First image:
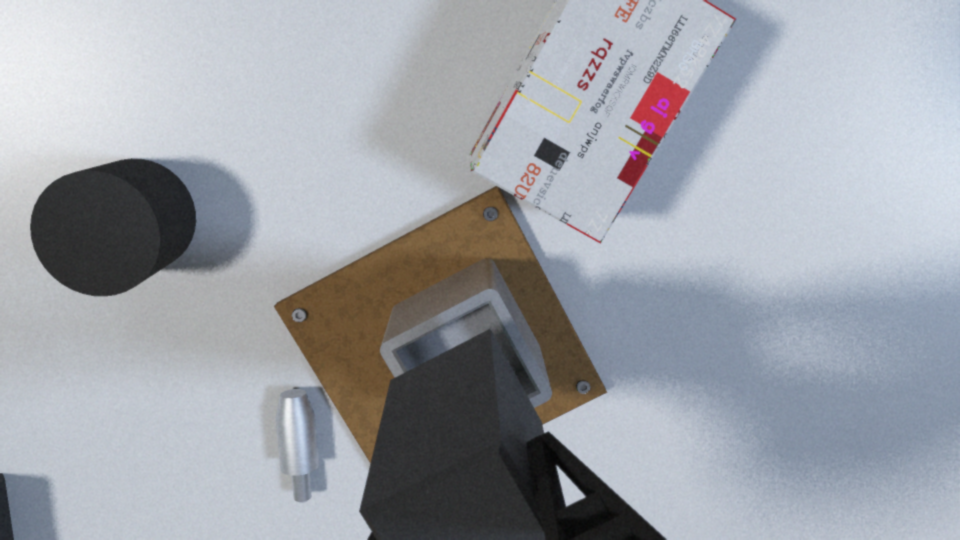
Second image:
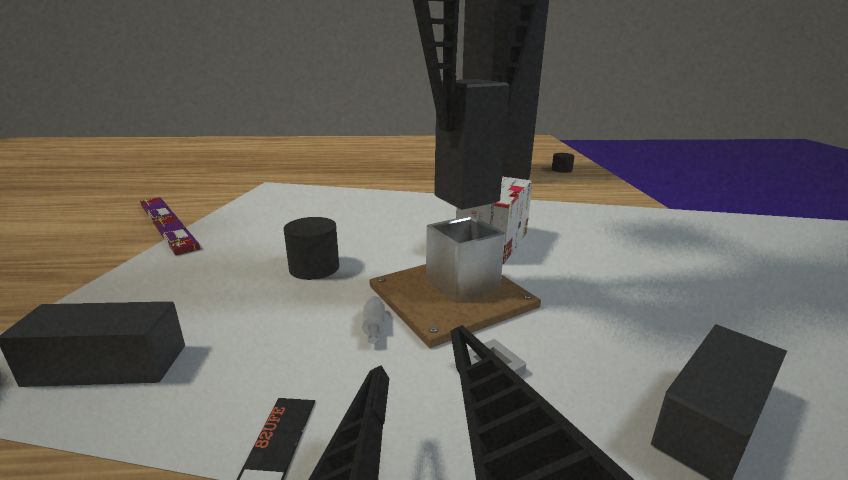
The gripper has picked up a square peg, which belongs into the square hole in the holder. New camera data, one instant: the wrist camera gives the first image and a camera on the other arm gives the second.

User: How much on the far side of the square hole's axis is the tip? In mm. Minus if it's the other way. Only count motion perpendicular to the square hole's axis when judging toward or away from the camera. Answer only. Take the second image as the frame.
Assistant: 0

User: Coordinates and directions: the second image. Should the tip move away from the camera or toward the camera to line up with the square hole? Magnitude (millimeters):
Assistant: 0 mm

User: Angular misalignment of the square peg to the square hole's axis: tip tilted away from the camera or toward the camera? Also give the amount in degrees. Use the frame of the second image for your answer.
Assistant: 0°

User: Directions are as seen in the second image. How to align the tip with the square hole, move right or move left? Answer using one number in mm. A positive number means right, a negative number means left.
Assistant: 0

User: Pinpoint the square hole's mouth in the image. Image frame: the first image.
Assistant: (466, 372)

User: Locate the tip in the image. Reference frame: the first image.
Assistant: (466, 399)

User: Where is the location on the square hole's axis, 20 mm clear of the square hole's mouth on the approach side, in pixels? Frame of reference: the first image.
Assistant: (466, 402)

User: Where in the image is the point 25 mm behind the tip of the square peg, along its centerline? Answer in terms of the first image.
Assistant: (467, 446)

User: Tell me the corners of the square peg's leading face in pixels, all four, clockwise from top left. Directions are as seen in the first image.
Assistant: (397, 380), (487, 333), (534, 418), (446, 462)

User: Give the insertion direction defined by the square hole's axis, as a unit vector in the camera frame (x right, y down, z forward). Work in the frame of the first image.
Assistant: [-0.02, -0.23, 0.97]

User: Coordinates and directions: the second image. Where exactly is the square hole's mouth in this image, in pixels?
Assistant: (465, 229)

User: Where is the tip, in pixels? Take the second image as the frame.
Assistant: (466, 199)

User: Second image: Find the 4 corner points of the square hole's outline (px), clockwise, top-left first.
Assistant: (433, 226), (470, 217), (498, 232), (459, 242)

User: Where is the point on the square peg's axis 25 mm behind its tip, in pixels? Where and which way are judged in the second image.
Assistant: (468, 154)

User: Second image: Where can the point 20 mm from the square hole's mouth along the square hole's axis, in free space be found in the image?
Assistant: (466, 195)

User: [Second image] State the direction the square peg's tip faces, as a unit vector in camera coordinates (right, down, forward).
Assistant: [-0.01, 0.91, 0.41]

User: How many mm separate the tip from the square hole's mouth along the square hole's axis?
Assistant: 18 mm

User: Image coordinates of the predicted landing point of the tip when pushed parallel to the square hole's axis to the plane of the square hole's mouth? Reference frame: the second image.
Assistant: (465, 229)

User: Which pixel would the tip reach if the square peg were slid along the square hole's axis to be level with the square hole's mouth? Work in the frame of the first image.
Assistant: (466, 372)
